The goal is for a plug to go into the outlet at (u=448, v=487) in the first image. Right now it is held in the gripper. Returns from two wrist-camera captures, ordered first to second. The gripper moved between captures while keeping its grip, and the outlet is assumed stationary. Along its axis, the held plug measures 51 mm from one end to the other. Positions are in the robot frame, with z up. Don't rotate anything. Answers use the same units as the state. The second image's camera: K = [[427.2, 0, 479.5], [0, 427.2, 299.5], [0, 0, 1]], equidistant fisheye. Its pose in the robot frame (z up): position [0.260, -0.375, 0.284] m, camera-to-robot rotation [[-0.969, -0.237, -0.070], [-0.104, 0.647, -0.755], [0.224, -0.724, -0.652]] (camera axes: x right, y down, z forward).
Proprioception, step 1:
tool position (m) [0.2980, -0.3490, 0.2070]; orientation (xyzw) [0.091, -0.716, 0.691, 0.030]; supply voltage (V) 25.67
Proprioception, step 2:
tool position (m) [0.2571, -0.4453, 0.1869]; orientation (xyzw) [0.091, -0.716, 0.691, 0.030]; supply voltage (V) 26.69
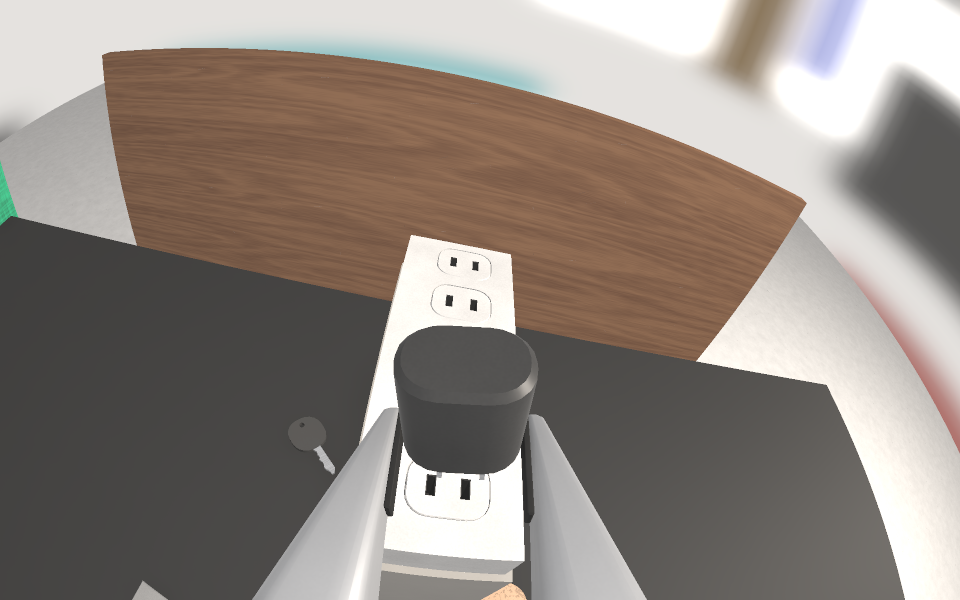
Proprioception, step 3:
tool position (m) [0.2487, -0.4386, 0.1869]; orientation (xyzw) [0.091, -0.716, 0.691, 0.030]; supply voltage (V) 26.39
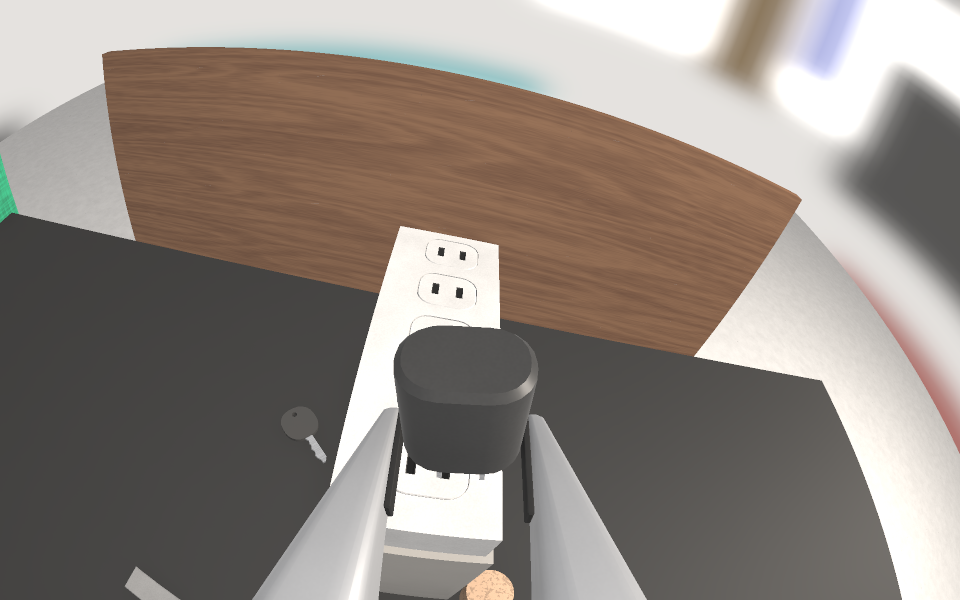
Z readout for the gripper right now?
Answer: 0.1869
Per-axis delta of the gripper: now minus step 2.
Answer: [-0.0084, 0.0067, 0.0000]
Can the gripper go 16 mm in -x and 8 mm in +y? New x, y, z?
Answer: [0.2327, -0.4306, 0.1869]
